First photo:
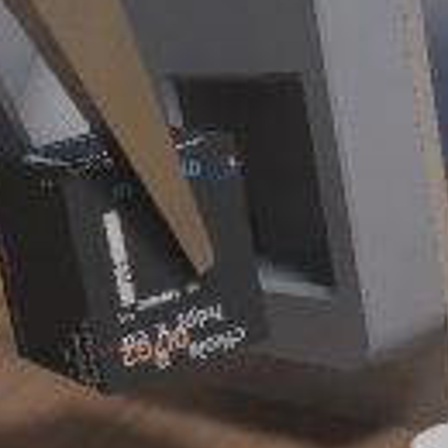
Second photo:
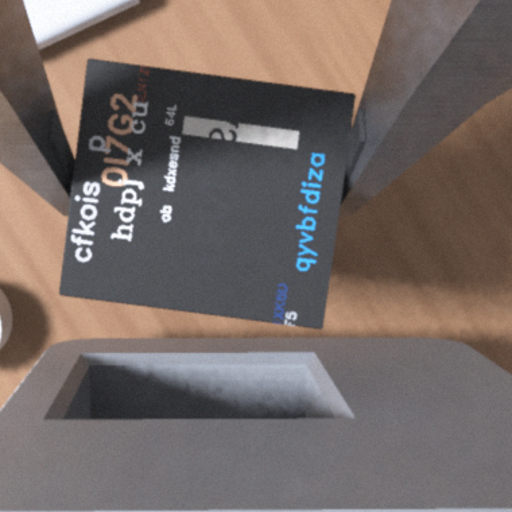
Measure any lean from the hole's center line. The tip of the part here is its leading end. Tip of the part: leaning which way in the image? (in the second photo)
Left
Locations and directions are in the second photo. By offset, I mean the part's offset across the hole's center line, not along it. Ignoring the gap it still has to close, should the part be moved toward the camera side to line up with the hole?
Yes
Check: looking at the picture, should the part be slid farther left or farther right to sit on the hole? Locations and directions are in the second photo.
Farther right
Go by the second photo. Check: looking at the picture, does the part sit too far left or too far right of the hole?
Too far left
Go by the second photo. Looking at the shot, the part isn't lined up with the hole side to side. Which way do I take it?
Right
